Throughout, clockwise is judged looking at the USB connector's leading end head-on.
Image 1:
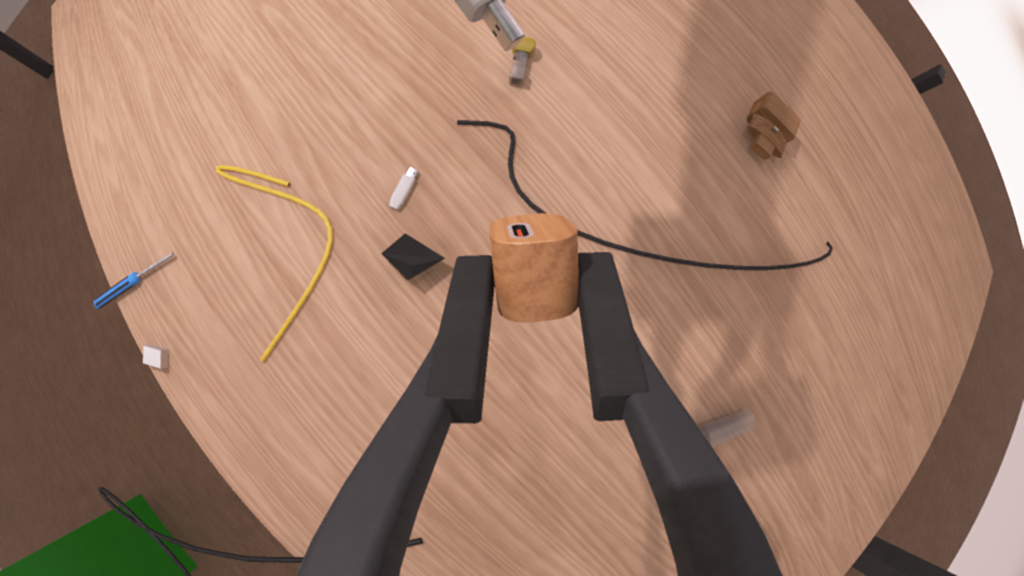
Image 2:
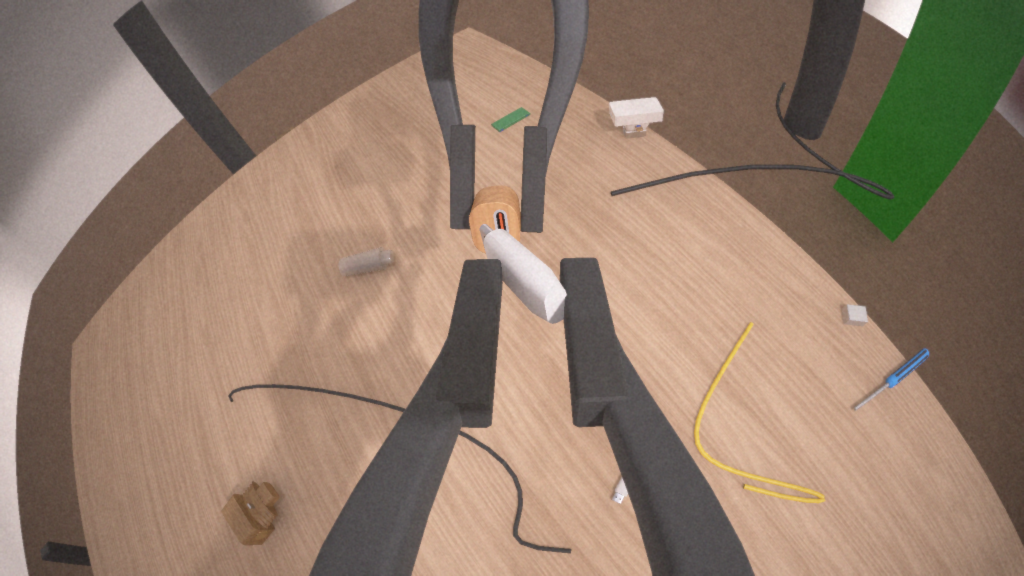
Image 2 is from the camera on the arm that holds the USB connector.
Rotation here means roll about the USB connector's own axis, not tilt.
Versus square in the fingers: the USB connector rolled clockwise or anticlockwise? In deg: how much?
clockwise, 10°
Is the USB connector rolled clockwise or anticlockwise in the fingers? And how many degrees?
clockwise, 10°
